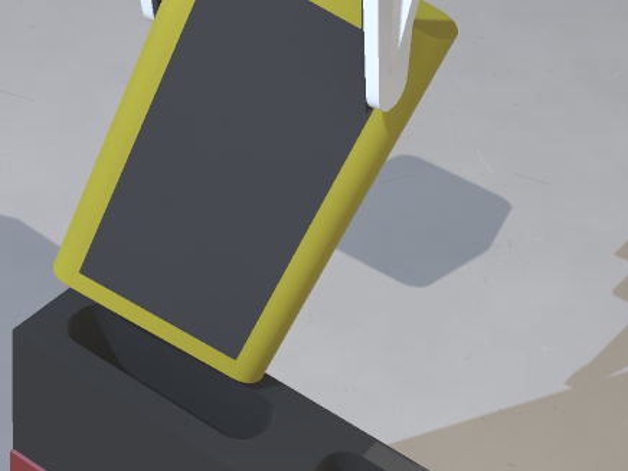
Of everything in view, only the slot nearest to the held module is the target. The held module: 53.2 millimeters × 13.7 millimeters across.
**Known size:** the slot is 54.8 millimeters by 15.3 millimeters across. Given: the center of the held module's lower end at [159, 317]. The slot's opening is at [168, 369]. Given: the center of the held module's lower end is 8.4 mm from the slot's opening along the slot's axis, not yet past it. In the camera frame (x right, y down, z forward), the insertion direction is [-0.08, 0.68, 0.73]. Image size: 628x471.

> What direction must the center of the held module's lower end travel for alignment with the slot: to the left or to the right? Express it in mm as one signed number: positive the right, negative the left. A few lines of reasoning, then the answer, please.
Tip at [159, 317], slot at [168, 369]
Gap along the axis ≈ 8.4 mm
Pushed straight in, it lands at [157, 344]
Its miss has a component of 13.3 px to the left
Scale that way ≈ 4.41 px/mm
Offset = 13.3 / 4.41 = 3.0 mm
Answer: 3.0

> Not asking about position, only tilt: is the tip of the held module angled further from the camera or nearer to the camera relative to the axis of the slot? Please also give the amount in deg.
nearer, 4 deg

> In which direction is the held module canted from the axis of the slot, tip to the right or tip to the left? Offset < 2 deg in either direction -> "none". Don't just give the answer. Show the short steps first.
Tip at [159, 317]
50 mm back along its center line: [246, 140]
If it were straight, that would be at [176, 133]
The difference has a component of 70.7 px to the right
At about 4.96 px/mm, that's 70.7 / 4.96 = 14.3 mm
Its upper end leans asin(14.3 / 50) = 17° that way, so its tip points to the left
Answer: left

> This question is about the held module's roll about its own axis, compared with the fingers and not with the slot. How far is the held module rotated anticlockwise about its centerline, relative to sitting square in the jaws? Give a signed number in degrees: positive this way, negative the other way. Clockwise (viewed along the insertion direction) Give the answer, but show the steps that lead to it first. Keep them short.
Across its tip, its midline runs from [56, 259] to [263, 375]
Square in the fingers, that would run from [78, 244] to [245, 393]
So it's rolled about 20° anticlockwise
Answer: 20

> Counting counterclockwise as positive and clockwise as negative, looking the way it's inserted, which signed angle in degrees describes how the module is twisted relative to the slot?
17°

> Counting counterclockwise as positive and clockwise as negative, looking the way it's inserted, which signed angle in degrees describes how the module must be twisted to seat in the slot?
-17°

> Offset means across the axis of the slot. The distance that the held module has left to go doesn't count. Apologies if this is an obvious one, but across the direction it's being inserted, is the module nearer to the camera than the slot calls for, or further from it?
further

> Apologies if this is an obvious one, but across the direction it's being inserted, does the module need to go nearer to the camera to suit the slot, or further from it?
nearer
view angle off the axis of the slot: 46 deg
